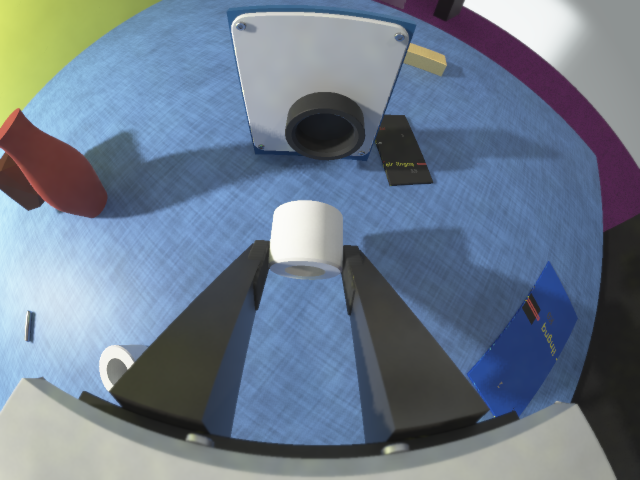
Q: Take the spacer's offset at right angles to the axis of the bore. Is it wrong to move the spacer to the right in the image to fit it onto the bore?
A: No
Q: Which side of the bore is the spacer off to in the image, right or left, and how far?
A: Left, 6.7 mm
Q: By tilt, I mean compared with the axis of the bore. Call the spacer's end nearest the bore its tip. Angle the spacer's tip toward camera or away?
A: toward
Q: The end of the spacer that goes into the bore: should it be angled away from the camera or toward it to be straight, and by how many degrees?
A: Toward the camera, 3.2°
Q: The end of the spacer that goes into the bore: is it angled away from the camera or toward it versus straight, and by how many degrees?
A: Away from the camera, 3.2°
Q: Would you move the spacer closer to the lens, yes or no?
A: Yes
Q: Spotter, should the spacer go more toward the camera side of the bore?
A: Yes
